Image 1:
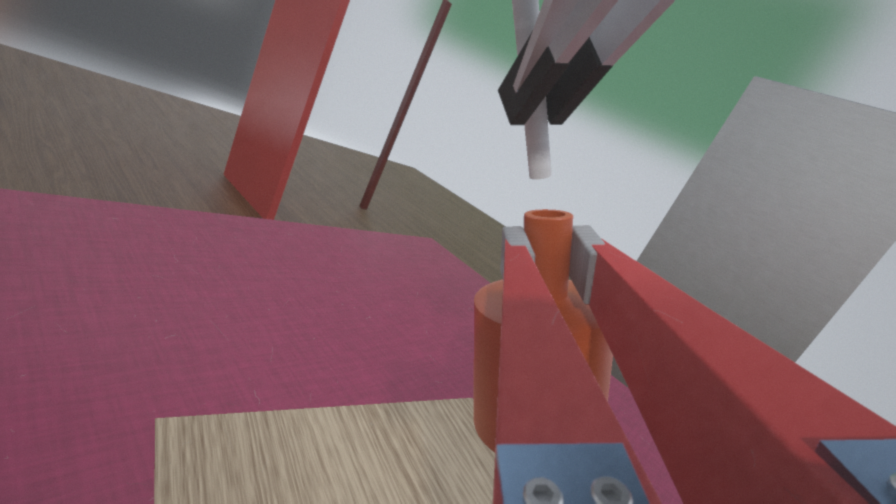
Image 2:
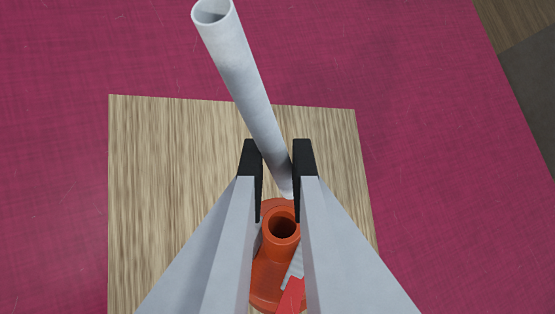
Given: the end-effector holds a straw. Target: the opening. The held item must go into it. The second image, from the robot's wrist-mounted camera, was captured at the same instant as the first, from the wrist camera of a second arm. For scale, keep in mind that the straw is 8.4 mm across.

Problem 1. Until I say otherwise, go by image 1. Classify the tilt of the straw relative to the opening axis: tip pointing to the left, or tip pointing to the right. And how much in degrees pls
7° right
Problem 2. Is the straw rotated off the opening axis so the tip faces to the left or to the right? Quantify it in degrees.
7° right
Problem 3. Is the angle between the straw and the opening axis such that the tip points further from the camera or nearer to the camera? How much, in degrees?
8° further
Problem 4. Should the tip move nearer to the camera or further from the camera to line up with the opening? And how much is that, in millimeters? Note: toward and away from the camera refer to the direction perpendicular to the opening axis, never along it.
10.4 mm nearer
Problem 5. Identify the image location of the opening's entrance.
(548,213)
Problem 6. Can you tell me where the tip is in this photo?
(540,176)
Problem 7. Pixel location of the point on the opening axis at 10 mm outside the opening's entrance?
(549,186)
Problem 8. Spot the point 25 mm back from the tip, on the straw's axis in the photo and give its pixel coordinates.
(534,108)
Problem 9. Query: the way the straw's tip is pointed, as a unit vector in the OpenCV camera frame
[0.17, 0.90, 0.40]
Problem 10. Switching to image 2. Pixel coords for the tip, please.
(290,189)
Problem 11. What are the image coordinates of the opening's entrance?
(282,224)
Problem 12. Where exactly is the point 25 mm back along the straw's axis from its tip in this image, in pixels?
(279,163)
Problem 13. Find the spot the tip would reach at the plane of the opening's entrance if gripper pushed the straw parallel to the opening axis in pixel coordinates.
(289,201)
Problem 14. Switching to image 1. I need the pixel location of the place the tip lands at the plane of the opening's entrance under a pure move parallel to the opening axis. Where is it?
(539,207)
